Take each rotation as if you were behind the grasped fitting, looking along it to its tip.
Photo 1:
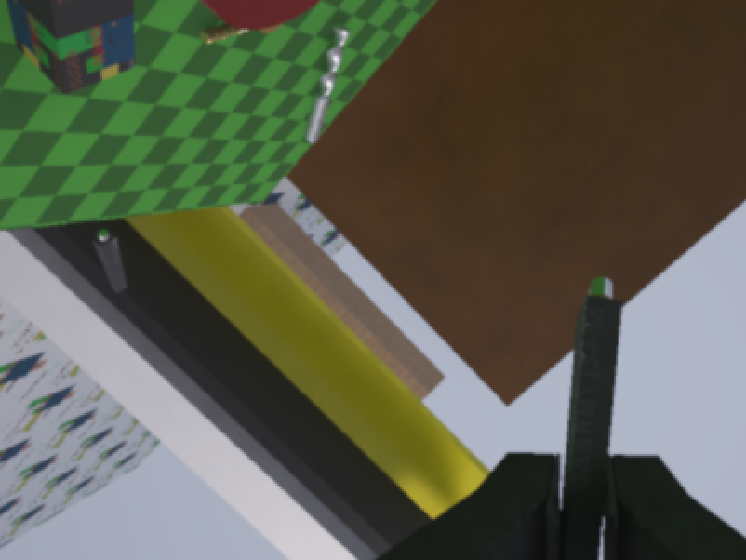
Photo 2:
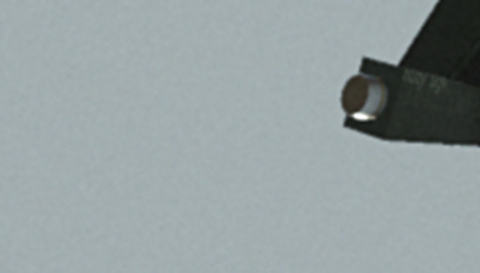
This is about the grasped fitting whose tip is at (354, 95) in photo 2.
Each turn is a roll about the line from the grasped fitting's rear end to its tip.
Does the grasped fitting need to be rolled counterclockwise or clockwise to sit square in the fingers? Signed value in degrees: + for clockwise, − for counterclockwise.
-11
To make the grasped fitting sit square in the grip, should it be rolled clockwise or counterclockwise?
counterclockwise
